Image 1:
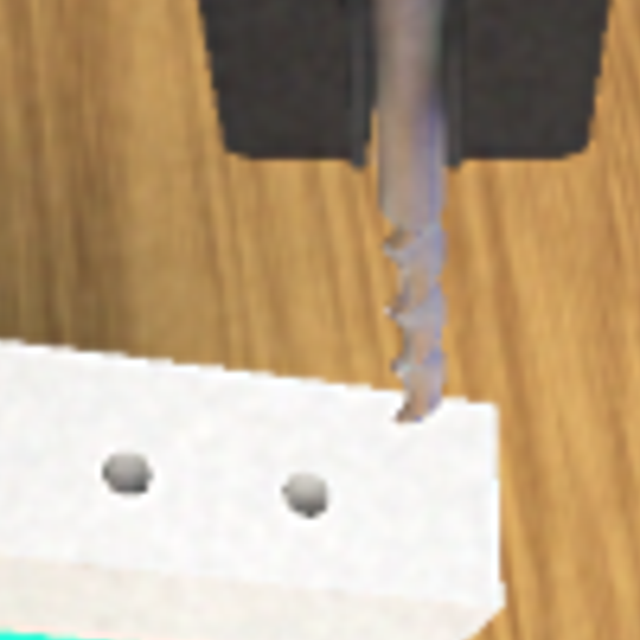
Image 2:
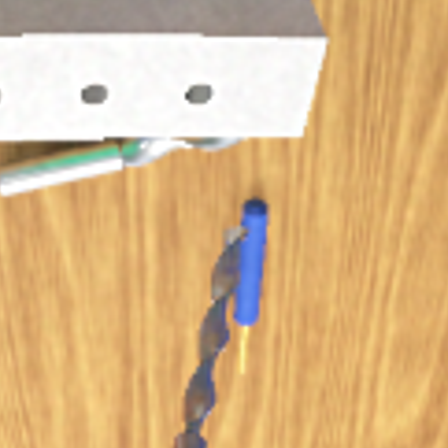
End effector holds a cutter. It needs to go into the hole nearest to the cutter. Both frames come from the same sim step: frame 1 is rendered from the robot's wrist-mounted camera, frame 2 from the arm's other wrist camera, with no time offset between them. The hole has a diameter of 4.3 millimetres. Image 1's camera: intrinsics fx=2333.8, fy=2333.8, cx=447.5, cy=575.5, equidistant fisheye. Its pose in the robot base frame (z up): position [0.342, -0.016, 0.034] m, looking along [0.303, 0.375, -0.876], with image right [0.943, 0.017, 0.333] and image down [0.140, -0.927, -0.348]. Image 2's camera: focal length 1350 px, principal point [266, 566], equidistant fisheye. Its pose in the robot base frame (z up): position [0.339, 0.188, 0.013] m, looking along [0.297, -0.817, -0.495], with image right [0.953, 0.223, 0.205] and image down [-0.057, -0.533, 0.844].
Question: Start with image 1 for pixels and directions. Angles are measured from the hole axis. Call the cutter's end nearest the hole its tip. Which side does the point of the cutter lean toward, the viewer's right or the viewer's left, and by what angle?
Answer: The viewer's right, 19°
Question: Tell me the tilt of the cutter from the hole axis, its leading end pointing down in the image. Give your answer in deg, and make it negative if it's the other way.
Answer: -5
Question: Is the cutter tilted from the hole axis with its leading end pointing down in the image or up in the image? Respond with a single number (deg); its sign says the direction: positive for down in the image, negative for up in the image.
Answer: -5
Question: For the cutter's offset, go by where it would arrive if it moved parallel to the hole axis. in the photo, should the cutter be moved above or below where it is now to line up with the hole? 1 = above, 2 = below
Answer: 1
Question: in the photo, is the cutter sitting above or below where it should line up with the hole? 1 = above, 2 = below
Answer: 2
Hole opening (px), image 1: [307, 494]
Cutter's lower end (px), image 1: [418, 409]
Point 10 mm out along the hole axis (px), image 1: [340, 448]
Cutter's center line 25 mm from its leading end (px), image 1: [414, 274]
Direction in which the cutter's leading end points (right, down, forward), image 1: [0.00, 0.29, 0.96]
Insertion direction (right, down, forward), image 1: [-0.33, 0.35, 0.88]
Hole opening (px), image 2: [199, 94]
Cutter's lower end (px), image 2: [236, 231]
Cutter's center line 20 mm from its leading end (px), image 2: [212, 340]
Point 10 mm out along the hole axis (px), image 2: [211, 136]
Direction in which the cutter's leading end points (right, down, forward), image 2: [0.14, -0.86, 0.49]
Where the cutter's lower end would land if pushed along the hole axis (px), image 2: [203, 112]
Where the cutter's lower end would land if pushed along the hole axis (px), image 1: [320, 535]
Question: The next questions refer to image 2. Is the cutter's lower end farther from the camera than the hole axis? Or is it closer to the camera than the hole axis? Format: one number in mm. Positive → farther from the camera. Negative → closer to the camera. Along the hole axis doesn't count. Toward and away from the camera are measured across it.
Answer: 3.8
